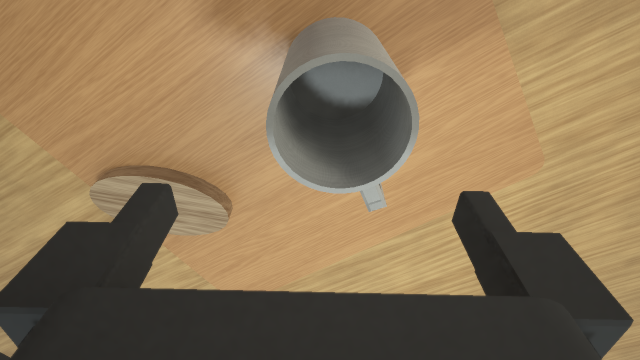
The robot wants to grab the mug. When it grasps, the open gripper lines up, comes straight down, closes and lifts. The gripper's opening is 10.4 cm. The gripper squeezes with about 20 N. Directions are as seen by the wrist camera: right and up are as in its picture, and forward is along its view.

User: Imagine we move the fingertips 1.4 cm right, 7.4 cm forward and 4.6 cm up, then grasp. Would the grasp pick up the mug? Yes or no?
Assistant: Yes

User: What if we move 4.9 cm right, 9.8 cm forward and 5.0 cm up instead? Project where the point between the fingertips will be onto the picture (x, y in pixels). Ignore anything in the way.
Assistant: (392, 116)

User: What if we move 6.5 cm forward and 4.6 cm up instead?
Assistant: (317, 113)

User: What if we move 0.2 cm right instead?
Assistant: (322, 203)

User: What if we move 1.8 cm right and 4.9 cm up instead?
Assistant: (364, 70)

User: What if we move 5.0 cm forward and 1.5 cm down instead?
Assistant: (317, 225)

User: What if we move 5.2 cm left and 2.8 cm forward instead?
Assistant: (202, 199)

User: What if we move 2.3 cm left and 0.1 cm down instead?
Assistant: (254, 207)
